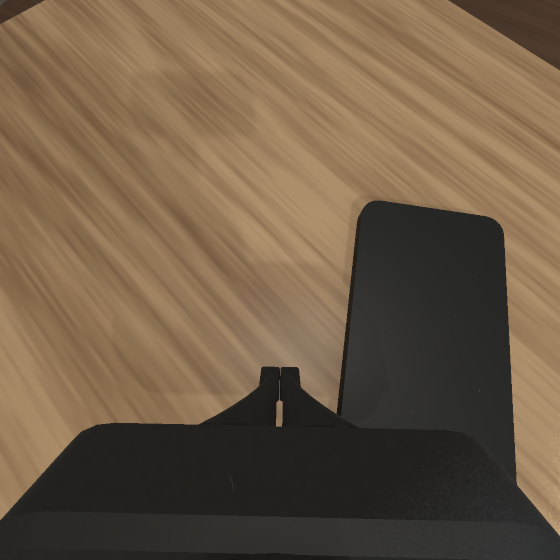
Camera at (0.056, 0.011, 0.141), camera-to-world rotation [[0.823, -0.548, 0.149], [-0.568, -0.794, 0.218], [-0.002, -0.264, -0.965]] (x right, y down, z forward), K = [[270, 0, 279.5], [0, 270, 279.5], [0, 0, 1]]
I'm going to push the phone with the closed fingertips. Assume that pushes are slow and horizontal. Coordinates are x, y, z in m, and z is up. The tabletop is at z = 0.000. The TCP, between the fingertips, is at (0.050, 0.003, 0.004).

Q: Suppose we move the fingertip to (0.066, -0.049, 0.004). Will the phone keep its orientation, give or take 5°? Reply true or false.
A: false

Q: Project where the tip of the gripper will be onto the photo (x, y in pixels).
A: (376, 456)

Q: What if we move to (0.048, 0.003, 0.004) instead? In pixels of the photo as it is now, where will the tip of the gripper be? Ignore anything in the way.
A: (275, 377)

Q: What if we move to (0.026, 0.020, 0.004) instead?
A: (219, 373)

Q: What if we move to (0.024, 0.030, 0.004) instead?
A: (203, 358)
